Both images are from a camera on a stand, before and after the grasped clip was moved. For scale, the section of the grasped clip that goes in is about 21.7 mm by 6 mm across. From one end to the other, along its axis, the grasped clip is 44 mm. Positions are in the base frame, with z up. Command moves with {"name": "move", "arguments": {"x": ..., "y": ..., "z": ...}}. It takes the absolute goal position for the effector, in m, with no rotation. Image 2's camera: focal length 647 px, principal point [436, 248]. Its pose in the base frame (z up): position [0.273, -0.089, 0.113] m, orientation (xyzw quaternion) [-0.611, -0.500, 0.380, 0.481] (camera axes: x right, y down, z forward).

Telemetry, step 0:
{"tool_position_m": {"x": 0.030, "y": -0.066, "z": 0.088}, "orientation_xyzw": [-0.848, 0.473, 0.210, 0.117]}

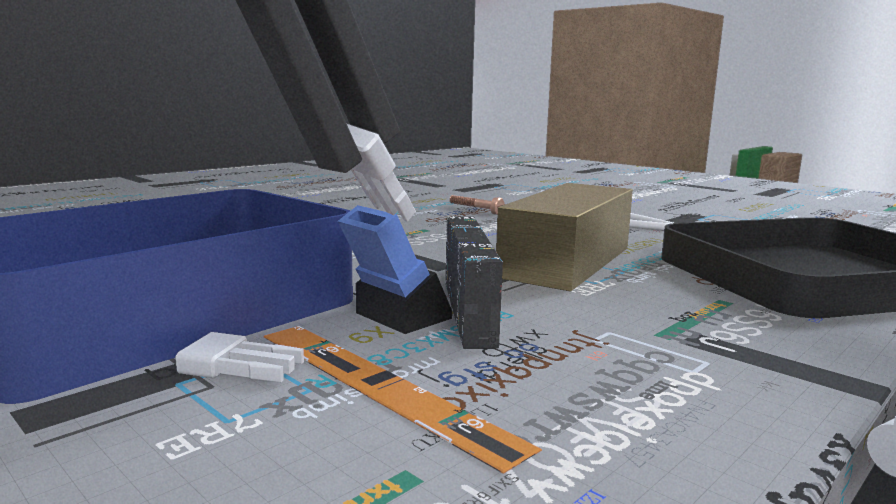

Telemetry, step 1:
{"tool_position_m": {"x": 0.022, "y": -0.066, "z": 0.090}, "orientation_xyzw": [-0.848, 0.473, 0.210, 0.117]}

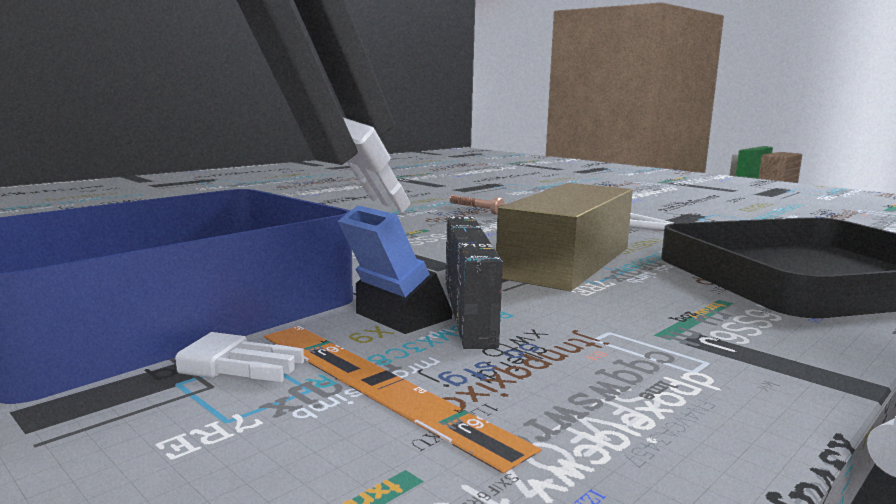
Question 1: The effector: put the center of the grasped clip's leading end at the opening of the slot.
{"name": "move", "arguments": {"x": 0.004, "y": -0.074, "z": 0.079}}
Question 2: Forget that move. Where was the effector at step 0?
{"x": 0.030, "y": -0.066, "z": 0.088}
